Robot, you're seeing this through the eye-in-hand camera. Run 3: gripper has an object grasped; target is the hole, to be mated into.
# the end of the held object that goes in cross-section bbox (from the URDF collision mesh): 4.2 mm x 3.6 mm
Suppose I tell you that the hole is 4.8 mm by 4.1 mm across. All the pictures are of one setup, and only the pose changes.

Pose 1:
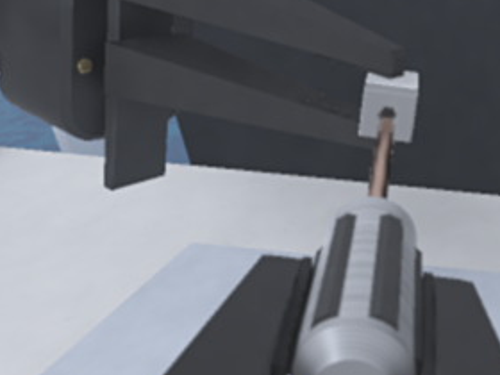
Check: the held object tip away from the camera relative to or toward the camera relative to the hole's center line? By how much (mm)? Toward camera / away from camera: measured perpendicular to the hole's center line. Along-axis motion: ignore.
0.0 mm

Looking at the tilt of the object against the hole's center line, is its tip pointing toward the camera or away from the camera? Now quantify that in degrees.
0°

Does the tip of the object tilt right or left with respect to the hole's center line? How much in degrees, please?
0°
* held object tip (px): x=386, y=124
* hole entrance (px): x=387, y=116
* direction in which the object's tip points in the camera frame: [0.03, -0.28, 0.96]

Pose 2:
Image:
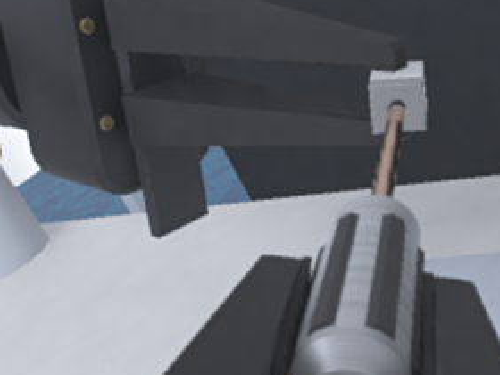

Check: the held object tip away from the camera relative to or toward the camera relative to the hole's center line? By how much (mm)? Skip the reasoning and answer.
toward, 1.1 mm

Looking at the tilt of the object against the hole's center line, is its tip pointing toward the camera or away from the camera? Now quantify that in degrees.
toward, 3°

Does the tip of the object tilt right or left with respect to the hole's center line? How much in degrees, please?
right, 1°
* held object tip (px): x=396, y=112
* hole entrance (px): x=397, y=108
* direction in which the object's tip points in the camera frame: [0.06, -0.32, 0.95]

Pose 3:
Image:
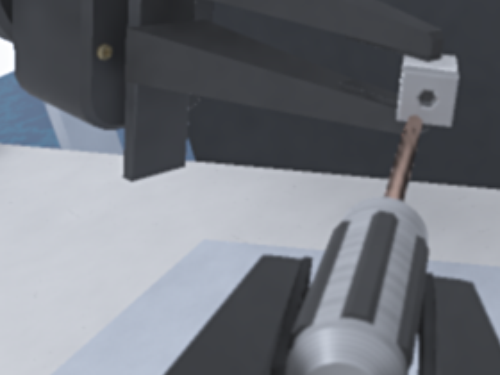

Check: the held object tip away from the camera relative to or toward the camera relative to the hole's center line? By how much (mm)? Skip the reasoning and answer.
away, 5.6 mm

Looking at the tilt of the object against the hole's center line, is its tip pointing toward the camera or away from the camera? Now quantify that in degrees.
toward, 1°

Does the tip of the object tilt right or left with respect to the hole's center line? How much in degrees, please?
right, 5°
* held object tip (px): x=414, y=121
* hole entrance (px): x=427, y=99
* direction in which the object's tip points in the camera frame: [0.11, -0.29, 0.95]

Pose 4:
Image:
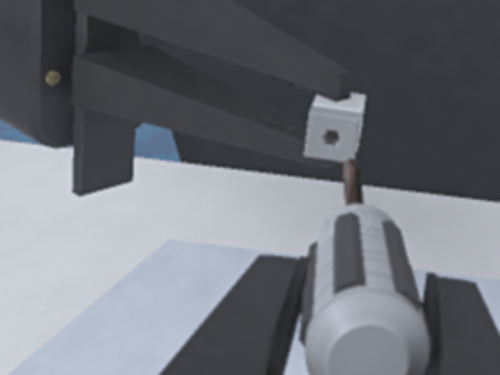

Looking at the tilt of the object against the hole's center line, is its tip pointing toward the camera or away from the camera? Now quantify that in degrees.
away, 10°

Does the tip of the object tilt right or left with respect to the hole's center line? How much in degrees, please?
left, 4°
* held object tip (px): x=351, y=165
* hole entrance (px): x=331, y=138
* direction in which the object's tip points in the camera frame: [-0.08, -0.14, 0.99]
